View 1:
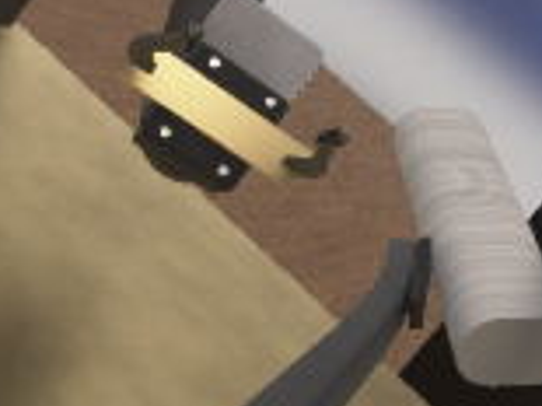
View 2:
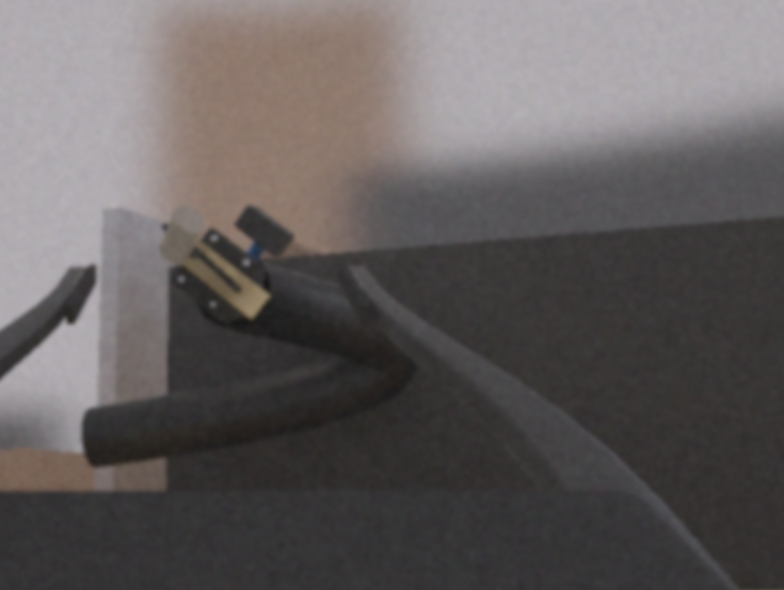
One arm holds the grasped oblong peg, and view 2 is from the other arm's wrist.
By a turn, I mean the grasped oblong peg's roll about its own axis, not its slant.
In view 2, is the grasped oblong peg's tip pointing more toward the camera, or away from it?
toward
